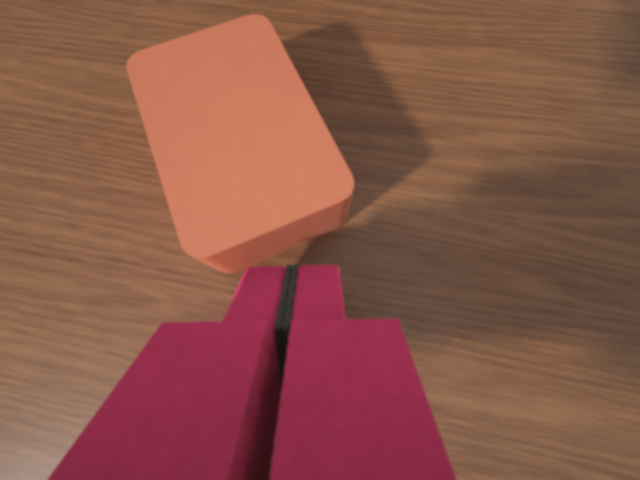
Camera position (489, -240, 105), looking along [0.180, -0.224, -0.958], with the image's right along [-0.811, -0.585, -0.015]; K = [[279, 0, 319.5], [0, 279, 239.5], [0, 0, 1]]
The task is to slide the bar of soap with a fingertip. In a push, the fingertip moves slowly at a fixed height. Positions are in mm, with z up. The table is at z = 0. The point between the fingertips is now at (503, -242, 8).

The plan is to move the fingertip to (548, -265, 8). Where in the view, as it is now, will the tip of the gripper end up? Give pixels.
(237, 177)

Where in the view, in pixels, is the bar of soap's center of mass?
(241, 141)

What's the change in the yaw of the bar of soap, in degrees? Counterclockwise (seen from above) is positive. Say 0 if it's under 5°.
-22

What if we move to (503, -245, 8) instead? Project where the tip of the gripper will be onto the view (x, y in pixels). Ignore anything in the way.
(298, 286)
